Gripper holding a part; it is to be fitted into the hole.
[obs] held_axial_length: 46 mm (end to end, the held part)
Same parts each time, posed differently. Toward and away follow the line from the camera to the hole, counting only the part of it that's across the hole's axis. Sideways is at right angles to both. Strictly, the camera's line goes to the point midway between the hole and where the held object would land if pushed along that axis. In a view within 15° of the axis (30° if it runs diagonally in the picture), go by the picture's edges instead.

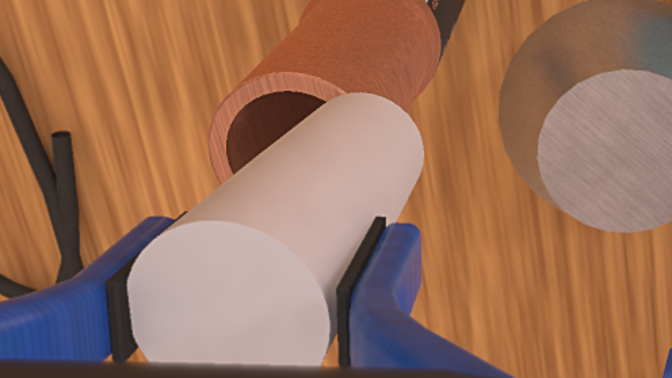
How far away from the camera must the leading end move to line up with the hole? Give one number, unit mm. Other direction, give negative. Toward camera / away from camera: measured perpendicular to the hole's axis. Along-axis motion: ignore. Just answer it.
+6.6

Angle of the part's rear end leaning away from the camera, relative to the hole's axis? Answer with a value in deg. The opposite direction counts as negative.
0

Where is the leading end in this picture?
[364, 150]

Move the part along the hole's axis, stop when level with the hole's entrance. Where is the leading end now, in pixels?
[365, 147]

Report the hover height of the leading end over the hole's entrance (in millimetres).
1.0

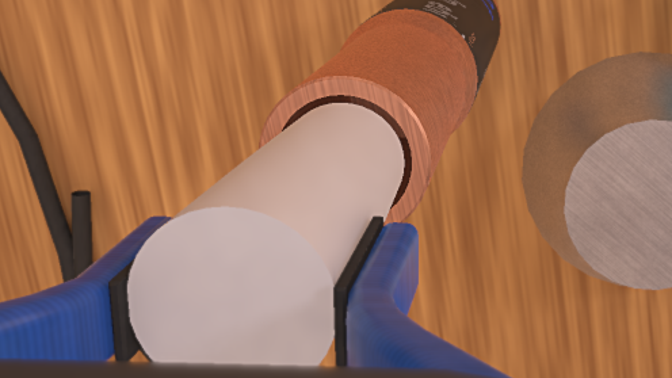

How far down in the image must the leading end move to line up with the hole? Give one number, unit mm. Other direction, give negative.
0.0

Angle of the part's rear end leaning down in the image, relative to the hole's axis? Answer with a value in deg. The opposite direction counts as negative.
0

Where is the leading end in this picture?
[343, 161]

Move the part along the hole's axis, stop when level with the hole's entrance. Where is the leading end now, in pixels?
[344, 160]

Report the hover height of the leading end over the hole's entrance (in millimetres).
0.2

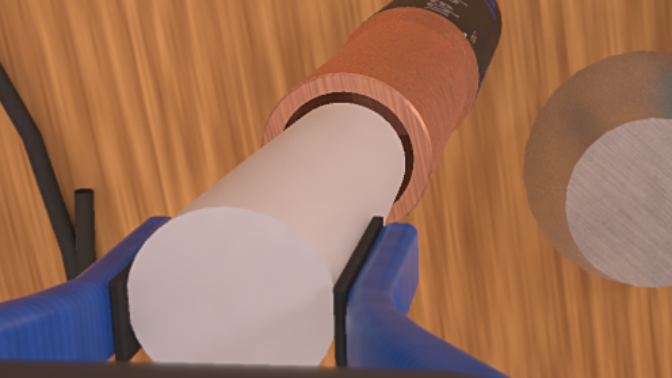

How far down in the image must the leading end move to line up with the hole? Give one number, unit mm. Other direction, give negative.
-0.3

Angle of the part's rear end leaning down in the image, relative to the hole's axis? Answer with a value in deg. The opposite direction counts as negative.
0

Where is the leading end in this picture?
[344, 161]

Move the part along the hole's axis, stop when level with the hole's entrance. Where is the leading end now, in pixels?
[346, 159]

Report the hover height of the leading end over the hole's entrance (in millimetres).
1.1

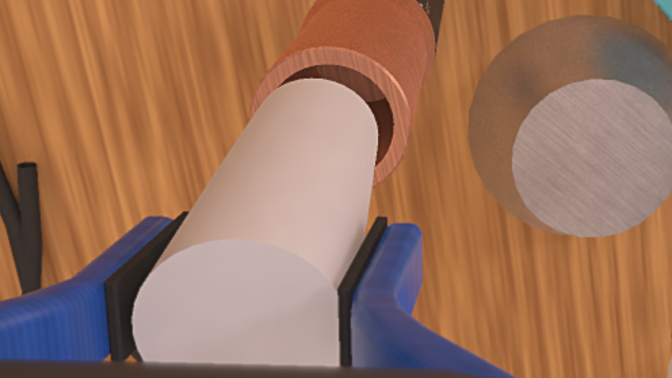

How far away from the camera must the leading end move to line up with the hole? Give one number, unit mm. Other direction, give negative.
+2.3

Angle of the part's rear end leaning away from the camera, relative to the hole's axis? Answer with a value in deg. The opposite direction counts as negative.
+5

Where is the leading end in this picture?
[316, 135]

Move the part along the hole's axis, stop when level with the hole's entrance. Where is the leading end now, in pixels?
[329, 109]

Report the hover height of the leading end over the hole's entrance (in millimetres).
12.7

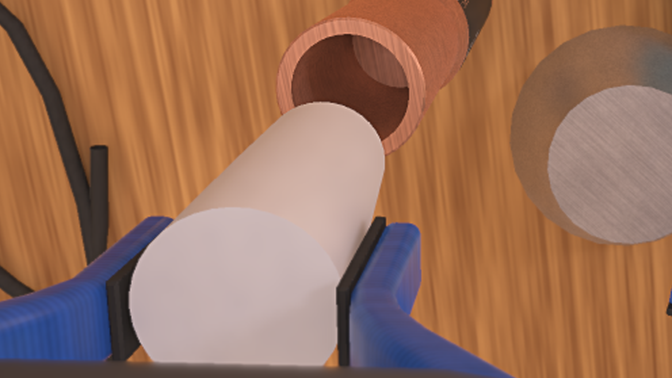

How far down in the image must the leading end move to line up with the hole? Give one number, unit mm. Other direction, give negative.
-4.9

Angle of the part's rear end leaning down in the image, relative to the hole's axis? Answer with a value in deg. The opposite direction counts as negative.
0

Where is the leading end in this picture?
[323, 160]

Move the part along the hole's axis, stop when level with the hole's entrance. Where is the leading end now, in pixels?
[357, 120]

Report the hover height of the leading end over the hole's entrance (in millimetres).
22.2

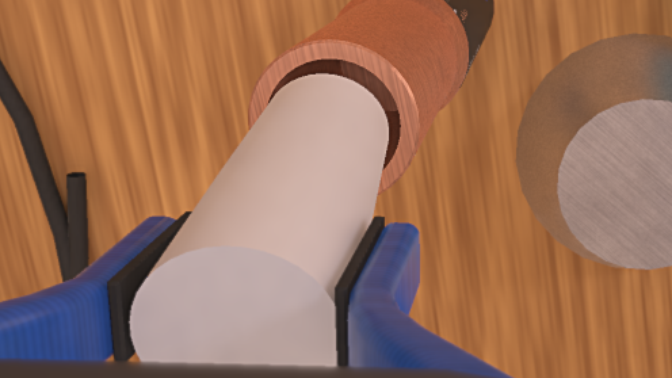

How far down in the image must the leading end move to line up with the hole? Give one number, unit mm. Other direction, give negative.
0.0

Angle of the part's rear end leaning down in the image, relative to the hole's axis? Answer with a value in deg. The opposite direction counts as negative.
+10

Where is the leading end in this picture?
[327, 130]

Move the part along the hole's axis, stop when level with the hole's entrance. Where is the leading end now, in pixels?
[332, 124]

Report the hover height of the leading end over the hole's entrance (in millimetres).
3.0
